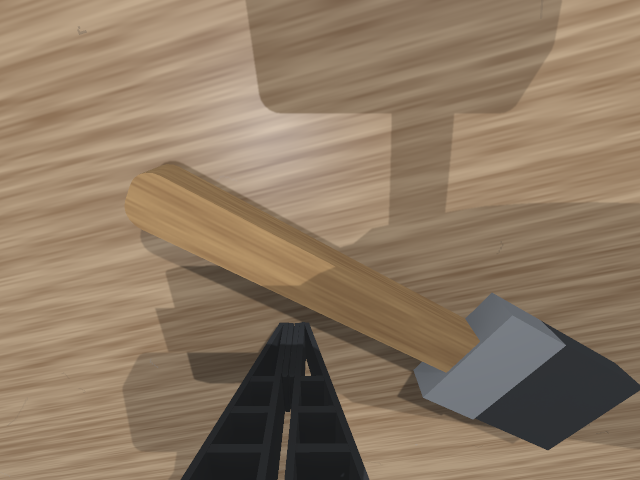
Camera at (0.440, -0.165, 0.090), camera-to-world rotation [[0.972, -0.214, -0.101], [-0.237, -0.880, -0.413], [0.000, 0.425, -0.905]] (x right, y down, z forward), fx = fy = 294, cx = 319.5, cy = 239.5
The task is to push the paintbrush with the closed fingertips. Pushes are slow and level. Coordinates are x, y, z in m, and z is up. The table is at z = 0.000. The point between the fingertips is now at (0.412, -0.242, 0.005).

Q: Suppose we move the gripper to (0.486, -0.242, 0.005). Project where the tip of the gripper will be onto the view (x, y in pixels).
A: (498, 300)

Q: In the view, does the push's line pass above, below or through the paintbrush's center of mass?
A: Above it

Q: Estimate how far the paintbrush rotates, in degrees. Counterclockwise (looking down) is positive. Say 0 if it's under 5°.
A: -32
